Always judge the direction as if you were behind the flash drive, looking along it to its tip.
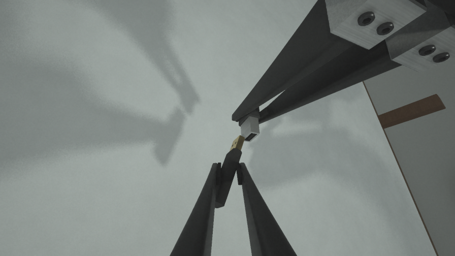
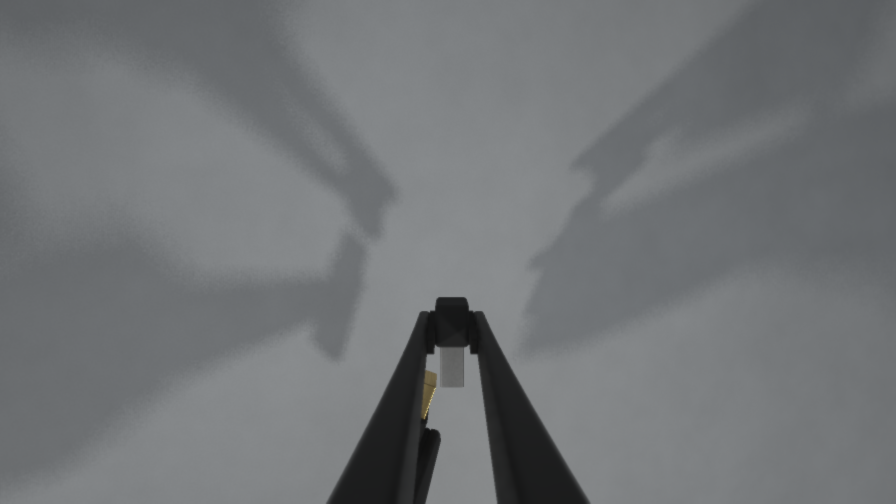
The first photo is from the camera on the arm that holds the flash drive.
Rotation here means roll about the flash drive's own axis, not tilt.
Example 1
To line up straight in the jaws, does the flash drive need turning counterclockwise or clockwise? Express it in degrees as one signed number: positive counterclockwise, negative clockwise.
24

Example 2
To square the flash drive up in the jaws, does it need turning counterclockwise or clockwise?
Counterclockwise
